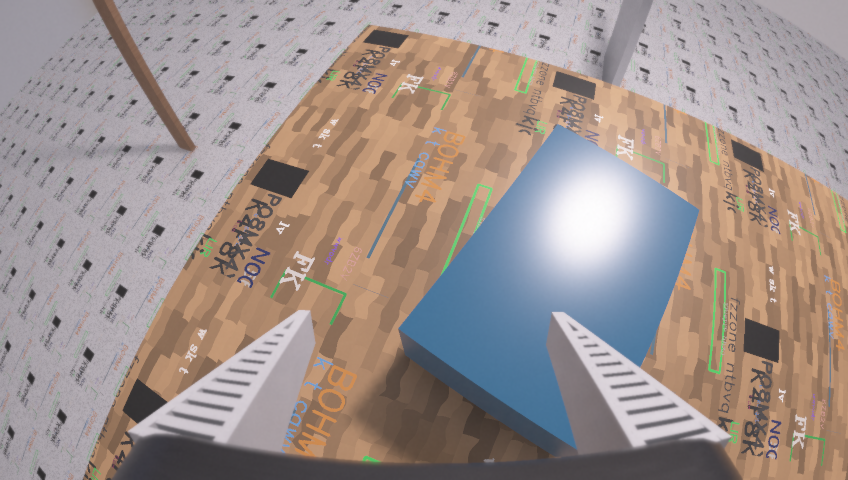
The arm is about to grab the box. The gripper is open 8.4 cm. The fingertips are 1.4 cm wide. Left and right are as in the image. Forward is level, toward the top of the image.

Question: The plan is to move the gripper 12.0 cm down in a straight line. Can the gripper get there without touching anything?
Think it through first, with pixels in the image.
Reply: Path of the gripper's tip: [430, 330] to [430, 381]
Height above the table: 15.2 cm to 3.2 cm
After 7.8 cm, a finger hits the box at [507, 378].
Answer: No
